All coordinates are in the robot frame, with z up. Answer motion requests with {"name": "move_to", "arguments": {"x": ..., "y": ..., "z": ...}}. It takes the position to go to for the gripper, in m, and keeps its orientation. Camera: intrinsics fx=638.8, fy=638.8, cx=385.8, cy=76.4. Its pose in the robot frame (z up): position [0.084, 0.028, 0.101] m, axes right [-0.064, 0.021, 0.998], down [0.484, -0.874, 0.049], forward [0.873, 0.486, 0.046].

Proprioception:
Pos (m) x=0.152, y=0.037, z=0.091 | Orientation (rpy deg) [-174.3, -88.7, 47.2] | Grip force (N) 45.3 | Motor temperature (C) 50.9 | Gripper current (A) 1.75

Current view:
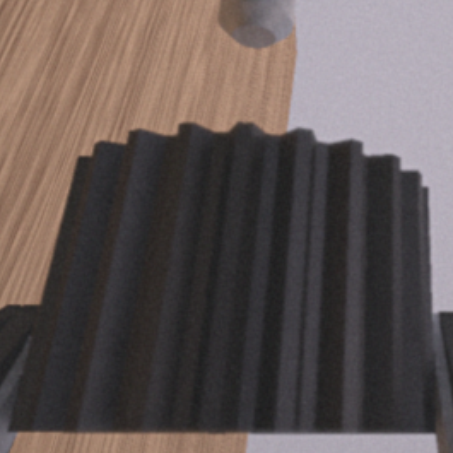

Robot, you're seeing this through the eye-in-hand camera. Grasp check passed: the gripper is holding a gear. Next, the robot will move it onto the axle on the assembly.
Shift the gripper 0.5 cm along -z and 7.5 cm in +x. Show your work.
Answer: Now at x=0.152, y=0.037, z=0.091
Move by x=0.075, y=0.000, z=-0.005
x: 0.152 + 0.075 = 0.227
y: 0.037 + 0.000 = 0.037
z: 0.091 - 0.005 = 0.086
So: {"name": "move_to", "arguments": {"x": 0.227, "y": 0.037, "z": 0.086}}
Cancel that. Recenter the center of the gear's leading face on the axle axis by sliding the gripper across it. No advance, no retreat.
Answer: {"name": "move_to", "arguments": {"x": 0.148, "y": 0.037, "z": 0.089}}
